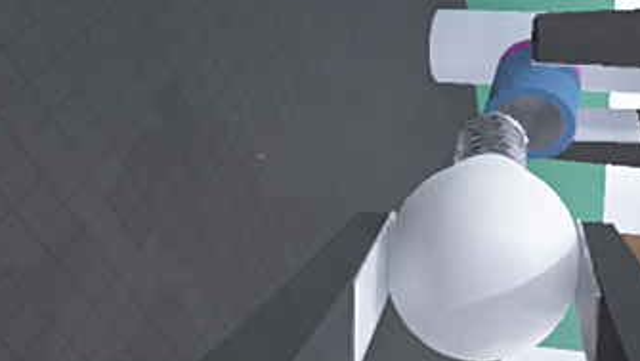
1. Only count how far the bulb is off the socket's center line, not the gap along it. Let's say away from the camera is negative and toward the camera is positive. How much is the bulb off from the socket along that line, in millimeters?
+2 mm

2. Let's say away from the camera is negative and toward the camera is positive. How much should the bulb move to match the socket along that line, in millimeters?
-2 mm

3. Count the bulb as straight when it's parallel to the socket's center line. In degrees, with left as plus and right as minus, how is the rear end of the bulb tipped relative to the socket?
-6°

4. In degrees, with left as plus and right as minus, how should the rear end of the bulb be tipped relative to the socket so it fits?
+6°

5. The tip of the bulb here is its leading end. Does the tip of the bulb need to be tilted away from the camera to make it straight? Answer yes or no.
no

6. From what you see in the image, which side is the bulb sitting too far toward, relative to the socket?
The left

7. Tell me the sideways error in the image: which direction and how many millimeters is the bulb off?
Left, 8 mm
